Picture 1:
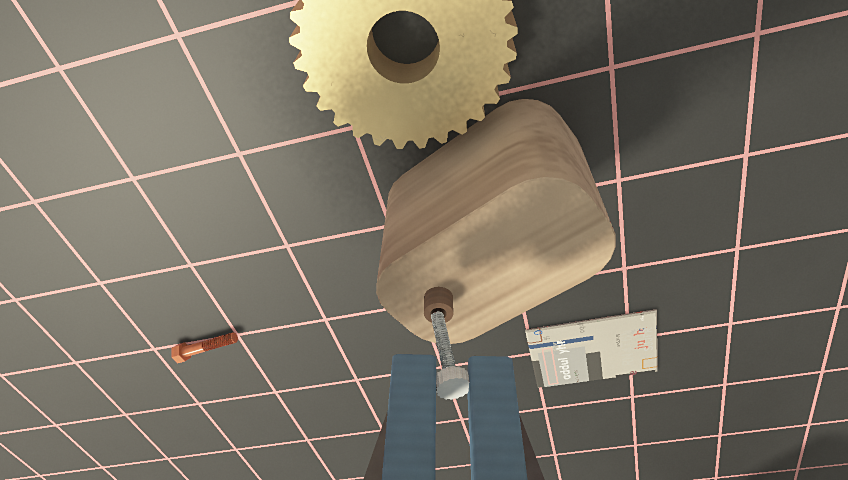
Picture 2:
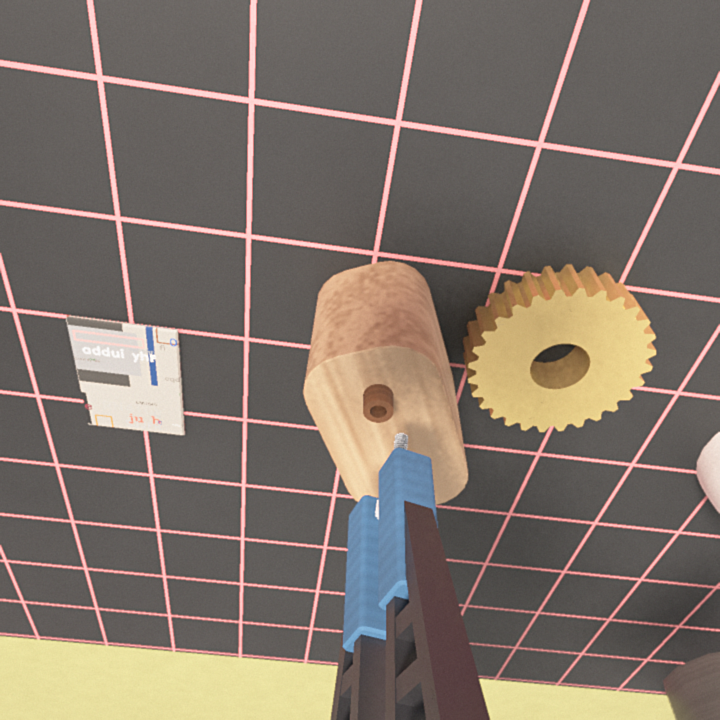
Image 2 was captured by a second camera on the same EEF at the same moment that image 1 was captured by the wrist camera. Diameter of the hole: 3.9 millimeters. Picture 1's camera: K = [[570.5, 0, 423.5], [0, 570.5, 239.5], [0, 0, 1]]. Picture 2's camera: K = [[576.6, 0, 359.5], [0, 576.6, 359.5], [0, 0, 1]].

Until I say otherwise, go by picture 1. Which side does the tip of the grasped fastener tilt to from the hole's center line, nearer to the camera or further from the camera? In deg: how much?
3° nearer
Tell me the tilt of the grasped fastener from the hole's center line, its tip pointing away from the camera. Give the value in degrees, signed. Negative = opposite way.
-3
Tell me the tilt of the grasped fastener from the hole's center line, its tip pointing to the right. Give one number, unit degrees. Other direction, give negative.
-10
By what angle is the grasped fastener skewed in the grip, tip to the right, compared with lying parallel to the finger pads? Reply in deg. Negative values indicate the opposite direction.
-10
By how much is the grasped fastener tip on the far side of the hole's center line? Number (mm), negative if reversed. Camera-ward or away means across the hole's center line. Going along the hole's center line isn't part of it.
-5.5
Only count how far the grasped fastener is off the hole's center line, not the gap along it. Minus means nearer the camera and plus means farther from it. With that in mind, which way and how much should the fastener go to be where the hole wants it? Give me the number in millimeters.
+5.5 mm
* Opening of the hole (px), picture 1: (438, 313)
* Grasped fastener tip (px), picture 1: (437, 315)
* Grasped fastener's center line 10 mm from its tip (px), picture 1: (445, 350)
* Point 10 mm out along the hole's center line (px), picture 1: (438, 345)
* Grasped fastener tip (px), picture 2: (401, 436)
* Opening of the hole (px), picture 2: (378, 411)
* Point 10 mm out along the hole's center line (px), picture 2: (378, 443)
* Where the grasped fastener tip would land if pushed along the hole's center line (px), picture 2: (400, 417)
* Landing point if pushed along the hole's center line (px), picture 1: (437, 296)
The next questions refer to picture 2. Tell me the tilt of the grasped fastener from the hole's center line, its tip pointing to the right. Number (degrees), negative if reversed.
+7
